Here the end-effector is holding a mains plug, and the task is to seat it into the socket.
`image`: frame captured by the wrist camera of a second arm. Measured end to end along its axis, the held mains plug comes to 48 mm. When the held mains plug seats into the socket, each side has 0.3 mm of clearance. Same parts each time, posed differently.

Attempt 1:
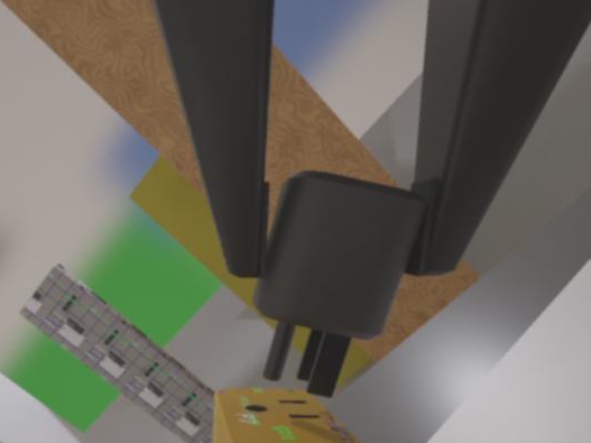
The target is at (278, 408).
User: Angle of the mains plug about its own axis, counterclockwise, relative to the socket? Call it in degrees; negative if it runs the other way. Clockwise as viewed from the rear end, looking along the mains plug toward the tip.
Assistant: -3

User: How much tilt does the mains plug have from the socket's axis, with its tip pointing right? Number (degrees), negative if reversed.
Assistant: -12

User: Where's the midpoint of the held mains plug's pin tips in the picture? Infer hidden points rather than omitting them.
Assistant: (293, 383)

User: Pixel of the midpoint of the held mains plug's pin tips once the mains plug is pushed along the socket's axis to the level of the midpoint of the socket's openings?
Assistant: (291, 408)

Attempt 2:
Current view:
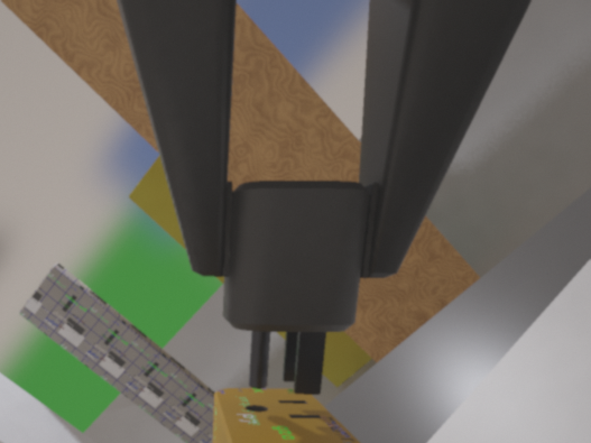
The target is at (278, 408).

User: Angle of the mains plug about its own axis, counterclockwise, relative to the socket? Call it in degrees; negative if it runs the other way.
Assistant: 0

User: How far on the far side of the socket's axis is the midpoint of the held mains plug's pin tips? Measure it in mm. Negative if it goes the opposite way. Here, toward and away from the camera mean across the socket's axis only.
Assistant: 0

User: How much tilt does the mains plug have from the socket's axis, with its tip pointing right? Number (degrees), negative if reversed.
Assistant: 0

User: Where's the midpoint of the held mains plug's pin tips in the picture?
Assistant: (280, 387)

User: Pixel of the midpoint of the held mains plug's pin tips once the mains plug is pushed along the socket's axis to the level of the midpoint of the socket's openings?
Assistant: (278, 408)

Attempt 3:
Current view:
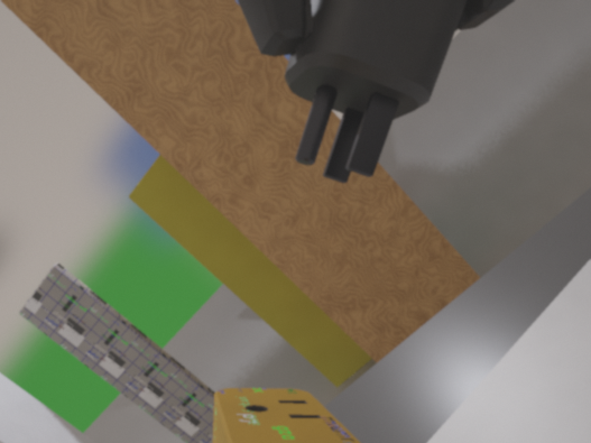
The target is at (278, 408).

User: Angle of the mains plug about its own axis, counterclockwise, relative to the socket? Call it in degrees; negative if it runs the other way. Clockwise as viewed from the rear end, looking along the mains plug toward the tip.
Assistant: 7

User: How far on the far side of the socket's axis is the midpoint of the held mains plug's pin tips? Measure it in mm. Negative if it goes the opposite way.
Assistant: 6

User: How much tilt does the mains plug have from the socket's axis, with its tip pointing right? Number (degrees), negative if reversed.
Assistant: -14

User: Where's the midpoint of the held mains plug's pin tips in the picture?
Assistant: (326, 170)

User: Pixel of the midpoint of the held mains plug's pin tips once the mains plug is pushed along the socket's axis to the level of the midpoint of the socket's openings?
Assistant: (305, 404)

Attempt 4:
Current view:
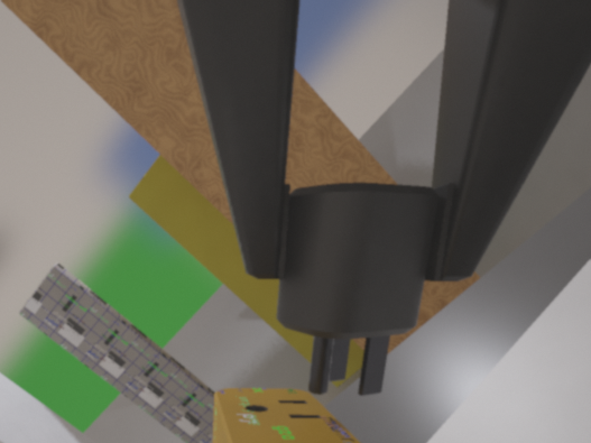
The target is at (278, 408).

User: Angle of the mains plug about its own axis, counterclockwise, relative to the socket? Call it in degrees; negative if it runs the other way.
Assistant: 24

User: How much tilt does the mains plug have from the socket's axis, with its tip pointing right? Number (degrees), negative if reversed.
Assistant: -1

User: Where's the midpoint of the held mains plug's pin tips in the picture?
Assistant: (335, 389)

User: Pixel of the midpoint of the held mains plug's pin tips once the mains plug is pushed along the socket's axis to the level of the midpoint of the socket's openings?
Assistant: (333, 409)

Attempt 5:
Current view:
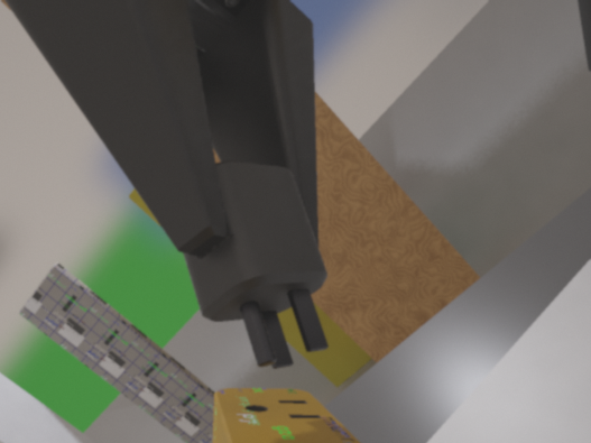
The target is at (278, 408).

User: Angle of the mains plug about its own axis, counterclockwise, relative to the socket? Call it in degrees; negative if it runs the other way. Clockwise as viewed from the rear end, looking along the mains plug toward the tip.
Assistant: 32

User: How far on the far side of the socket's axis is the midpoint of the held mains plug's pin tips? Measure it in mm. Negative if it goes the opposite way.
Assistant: -3

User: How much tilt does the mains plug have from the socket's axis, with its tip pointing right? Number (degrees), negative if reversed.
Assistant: 21

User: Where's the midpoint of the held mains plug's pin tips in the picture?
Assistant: (285, 361)

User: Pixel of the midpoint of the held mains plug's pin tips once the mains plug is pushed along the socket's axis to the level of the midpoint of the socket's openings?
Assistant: (281, 412)

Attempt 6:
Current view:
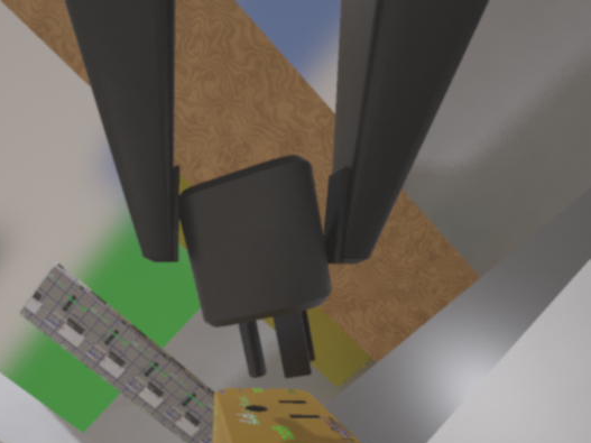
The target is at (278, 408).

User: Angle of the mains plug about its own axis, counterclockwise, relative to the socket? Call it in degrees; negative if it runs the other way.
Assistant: -20

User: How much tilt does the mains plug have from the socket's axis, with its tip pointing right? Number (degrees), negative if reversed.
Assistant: 15

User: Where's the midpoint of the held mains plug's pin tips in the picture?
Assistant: (280, 372)

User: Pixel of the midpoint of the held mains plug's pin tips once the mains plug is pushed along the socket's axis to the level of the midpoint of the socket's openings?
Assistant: (278, 408)

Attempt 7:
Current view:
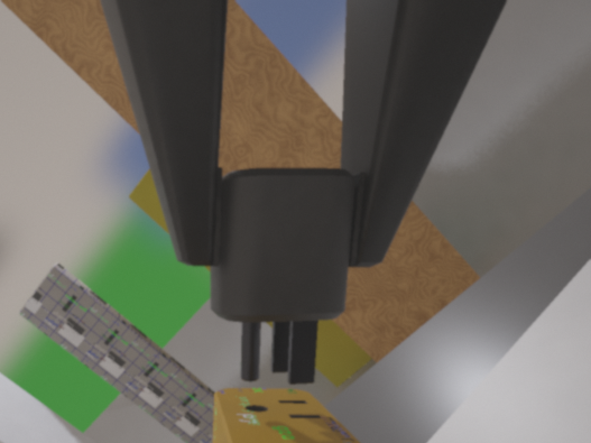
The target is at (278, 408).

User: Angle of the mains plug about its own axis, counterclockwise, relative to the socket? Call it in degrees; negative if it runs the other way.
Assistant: 8

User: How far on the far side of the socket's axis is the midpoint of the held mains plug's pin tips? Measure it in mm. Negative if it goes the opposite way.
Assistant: -1

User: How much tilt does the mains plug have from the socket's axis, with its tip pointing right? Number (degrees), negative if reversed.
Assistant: 2

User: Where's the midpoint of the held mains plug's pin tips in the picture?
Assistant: (272, 378)

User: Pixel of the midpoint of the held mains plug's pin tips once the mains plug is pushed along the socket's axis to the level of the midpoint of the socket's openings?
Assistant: (270, 409)

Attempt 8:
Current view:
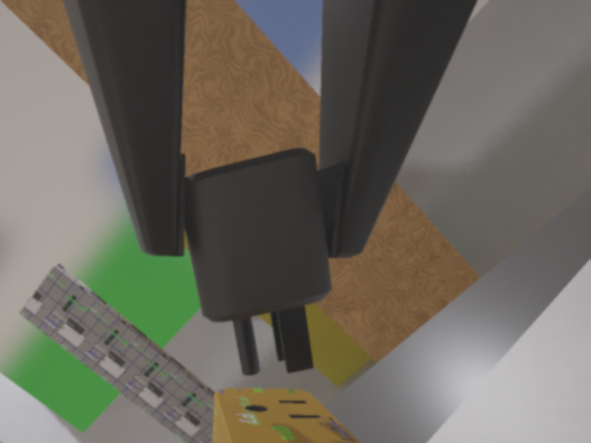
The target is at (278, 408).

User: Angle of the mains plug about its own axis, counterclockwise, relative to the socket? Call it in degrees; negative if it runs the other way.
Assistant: -2

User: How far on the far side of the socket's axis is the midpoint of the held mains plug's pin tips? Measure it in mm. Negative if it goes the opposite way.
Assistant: -1

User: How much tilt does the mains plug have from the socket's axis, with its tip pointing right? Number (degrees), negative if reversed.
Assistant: 13

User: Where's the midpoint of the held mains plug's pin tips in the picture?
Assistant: (274, 368)

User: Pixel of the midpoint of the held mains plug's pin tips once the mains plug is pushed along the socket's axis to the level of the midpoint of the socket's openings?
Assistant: (271, 409)
